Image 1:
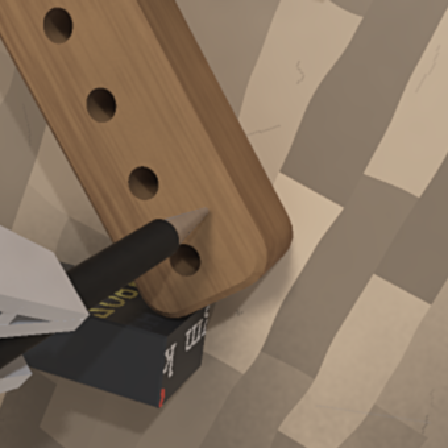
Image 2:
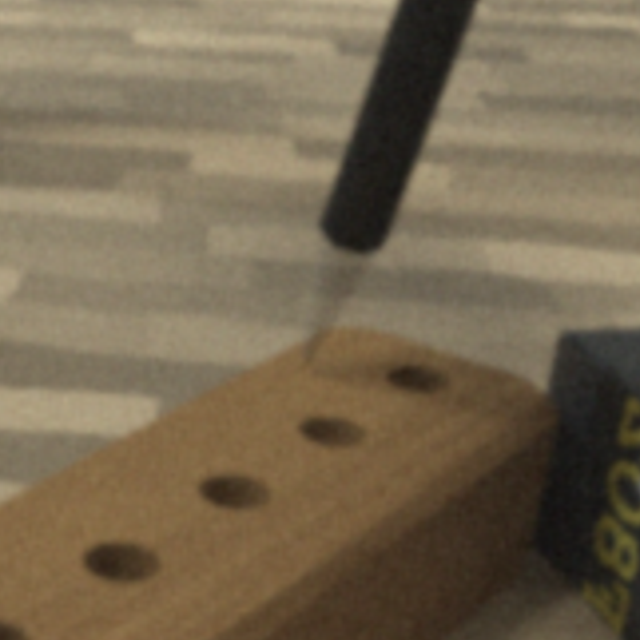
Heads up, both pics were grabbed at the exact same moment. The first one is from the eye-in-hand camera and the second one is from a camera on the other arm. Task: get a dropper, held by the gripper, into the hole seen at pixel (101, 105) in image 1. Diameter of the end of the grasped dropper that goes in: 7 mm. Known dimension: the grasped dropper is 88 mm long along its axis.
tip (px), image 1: [206, 210]
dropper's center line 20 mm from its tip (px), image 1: [157, 240]
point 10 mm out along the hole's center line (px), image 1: [79, 109]
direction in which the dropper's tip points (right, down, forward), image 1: [0.58, -0.41, 0.70]
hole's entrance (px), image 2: [235, 492]
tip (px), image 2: [306, 358]
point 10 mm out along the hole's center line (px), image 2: [244, 411]
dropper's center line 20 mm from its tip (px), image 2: [357, 220]
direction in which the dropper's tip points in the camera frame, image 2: [-0.17, 0.81, 0.57]
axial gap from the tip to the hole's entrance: 2 mm
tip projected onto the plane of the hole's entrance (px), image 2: [304, 370]
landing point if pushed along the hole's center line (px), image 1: [209, 208]

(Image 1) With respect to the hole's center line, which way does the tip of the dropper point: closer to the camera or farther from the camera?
closer

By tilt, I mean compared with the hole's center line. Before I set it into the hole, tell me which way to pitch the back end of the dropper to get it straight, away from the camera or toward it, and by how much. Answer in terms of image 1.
Toward the camera by 11.6°

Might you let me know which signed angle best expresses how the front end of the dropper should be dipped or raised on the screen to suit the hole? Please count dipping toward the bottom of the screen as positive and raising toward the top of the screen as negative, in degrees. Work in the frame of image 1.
+3.2°

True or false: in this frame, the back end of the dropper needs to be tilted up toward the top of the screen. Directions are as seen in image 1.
True

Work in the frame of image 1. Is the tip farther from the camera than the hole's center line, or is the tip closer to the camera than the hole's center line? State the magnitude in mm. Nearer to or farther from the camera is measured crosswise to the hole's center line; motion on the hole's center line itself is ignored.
17 mm closer

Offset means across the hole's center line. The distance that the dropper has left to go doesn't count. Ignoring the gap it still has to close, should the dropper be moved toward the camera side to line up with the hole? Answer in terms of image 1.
No

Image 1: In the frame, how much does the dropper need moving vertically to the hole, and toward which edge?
30 mm, toward the top edge

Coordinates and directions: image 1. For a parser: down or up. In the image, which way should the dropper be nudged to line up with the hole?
up

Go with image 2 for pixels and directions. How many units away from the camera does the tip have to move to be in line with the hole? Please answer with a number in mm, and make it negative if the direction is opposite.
-34

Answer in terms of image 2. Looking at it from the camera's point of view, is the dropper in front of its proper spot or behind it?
behind

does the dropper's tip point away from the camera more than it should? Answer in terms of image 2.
yes

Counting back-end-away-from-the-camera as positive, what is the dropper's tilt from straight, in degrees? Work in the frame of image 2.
-4.9 degrees

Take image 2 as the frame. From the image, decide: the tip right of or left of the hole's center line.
right

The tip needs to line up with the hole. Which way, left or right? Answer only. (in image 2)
left
